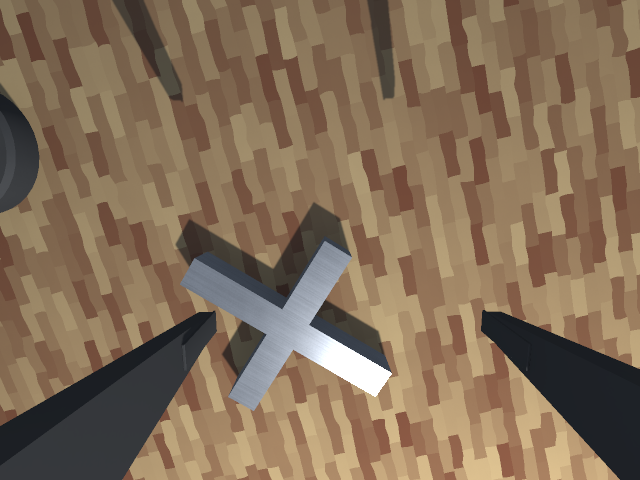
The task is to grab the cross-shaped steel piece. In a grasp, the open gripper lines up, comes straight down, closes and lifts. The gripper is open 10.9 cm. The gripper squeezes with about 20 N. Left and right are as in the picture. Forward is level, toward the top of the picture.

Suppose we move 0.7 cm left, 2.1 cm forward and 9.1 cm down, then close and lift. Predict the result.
It slips out as the fingers close.
